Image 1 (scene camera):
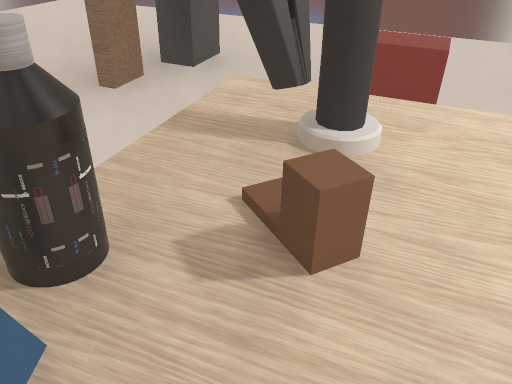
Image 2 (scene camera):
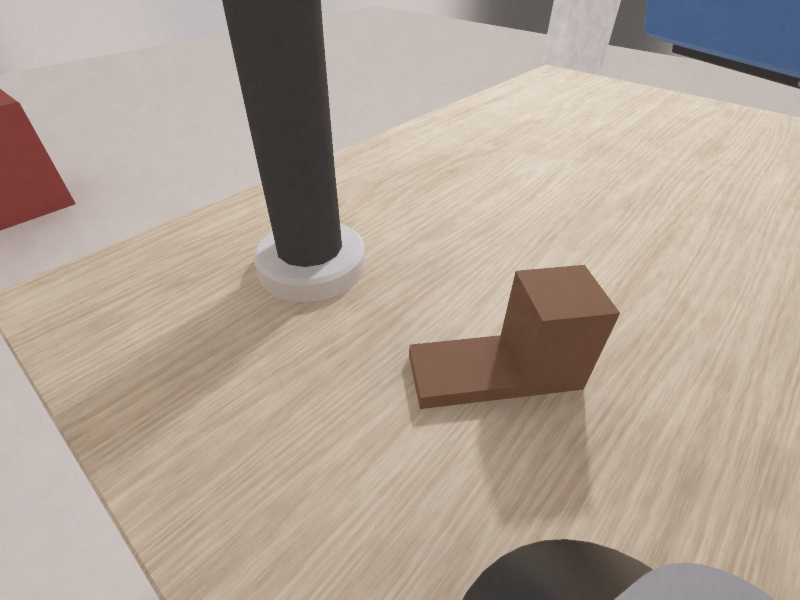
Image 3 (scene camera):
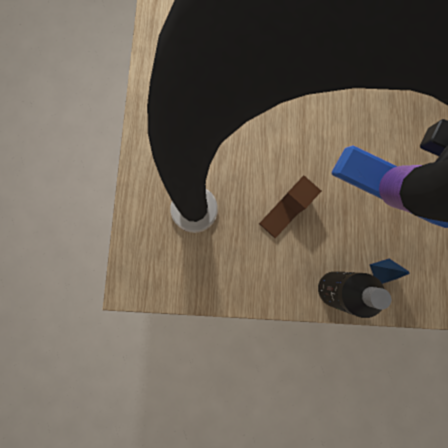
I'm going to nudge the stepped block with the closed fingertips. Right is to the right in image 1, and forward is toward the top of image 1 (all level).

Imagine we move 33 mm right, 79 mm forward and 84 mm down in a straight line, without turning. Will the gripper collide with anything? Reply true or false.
true
